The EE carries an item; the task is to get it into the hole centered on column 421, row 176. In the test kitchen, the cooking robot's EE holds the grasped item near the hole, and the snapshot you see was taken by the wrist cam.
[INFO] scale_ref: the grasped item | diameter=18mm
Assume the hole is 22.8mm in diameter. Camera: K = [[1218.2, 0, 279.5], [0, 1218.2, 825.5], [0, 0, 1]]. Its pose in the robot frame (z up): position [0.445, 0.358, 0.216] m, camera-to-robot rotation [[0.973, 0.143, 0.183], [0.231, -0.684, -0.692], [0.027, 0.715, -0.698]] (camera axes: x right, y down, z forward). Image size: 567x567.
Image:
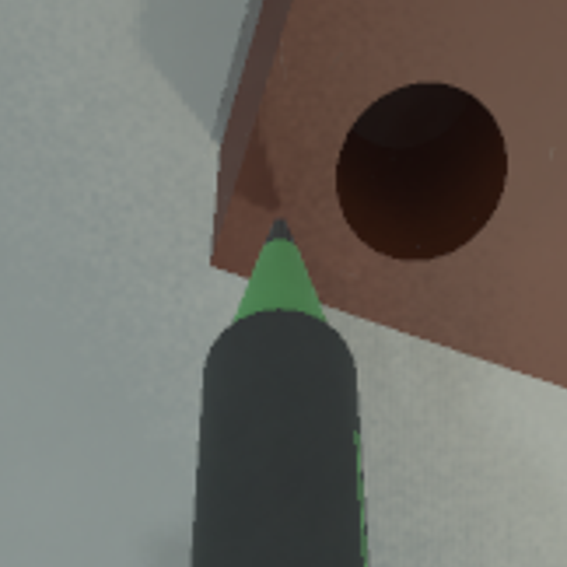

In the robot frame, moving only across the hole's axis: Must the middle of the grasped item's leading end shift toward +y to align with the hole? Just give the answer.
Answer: yes
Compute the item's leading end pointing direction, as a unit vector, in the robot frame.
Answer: [0.00, 0.13, -0.99]
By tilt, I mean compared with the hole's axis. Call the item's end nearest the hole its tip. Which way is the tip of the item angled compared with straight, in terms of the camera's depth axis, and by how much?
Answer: Toward the camera, 2°
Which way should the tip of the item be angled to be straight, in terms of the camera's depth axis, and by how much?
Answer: Away from the camera, 2°
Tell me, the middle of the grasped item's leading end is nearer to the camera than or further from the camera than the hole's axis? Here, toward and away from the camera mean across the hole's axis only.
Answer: further
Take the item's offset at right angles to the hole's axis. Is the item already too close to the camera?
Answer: No
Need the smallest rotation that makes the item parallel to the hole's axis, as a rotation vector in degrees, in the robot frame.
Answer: [-2, -1, 0]
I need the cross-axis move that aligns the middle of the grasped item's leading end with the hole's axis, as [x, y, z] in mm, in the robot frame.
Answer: [17.1, 9.1, 1.0]
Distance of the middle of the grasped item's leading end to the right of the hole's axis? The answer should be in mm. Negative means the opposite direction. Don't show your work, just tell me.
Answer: -19.2
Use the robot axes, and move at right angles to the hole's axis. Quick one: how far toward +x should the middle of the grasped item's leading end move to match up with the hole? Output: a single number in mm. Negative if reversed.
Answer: 17.1
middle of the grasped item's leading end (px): (279, 224)
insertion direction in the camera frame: [0.00, -0.77, 0.63]
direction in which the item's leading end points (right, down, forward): [0.00, -0.80, 0.60]
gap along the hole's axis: 3.2 mm
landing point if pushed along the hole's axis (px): (280, 213)
